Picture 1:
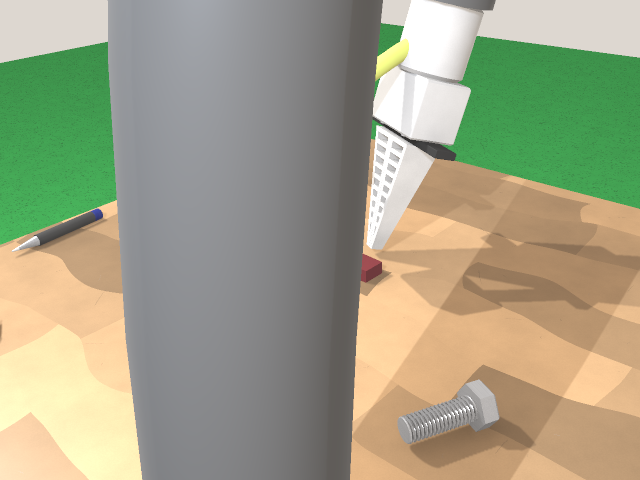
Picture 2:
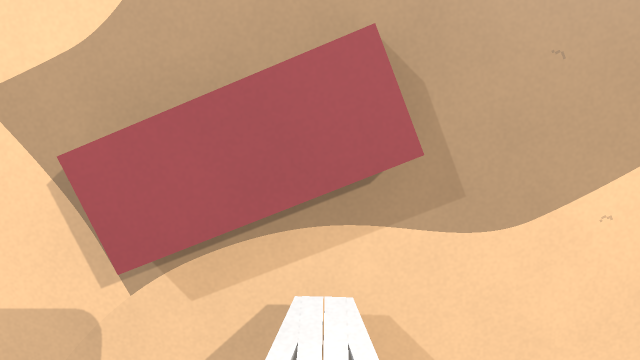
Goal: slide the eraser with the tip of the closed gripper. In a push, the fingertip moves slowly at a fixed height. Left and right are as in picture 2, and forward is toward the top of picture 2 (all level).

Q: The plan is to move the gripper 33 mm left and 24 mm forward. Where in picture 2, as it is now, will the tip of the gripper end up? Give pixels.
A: (111, 180)

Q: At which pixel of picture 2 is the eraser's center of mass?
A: (244, 149)

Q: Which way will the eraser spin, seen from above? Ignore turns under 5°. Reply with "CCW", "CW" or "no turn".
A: CW
